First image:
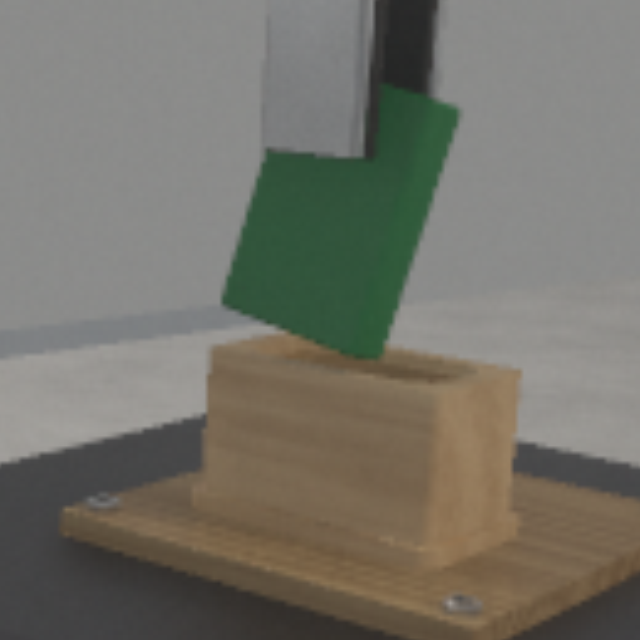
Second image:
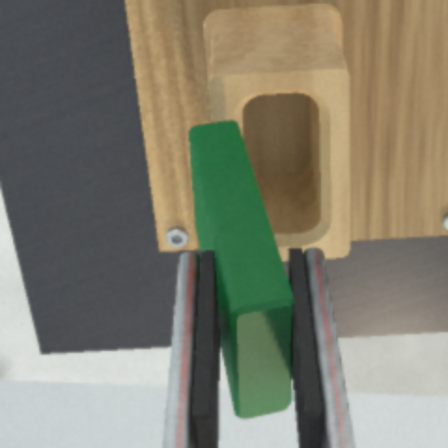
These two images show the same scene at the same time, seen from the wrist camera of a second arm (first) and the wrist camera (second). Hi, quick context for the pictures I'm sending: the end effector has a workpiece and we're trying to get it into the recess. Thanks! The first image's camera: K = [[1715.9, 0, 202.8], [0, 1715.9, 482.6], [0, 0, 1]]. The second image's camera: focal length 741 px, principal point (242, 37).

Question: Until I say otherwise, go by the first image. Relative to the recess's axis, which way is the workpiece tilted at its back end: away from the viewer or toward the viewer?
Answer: Away

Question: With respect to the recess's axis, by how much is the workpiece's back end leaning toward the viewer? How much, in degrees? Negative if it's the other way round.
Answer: -4

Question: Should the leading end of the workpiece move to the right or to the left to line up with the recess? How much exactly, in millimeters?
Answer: 11.5 mm right

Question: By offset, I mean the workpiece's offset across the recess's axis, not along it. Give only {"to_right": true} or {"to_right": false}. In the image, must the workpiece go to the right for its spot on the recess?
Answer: {"to_right": true}

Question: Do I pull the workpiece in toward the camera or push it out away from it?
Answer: Push it out away from the camera, 9.4 mm.

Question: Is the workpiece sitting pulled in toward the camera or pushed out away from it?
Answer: Pulled in toward the camera, 9.4 mm.

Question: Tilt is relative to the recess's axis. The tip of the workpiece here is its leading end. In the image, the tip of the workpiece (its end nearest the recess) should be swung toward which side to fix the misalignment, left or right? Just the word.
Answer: right

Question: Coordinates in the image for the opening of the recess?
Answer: (363, 359)

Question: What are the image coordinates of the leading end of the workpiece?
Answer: (298, 332)

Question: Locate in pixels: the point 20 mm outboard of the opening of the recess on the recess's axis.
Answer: (371, 246)

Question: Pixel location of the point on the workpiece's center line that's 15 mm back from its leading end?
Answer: (324, 248)

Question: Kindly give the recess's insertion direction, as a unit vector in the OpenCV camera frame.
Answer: [-0.04, 0.96, 0.27]

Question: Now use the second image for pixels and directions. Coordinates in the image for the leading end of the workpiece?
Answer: (215, 176)

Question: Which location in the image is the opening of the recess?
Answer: (283, 172)

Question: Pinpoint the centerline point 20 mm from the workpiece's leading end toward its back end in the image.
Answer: (234, 251)

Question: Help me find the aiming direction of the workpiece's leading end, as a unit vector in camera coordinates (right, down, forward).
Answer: [-0.21, -0.55, 0.81]

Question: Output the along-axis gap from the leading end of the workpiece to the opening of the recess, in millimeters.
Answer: 5.8

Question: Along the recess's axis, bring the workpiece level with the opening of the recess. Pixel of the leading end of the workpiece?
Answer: (215, 160)

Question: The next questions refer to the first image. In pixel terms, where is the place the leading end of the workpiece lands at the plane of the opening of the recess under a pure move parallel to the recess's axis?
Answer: (296, 365)

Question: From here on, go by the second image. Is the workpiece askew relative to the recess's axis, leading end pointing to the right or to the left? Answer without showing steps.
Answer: Left

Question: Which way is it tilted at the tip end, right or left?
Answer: left
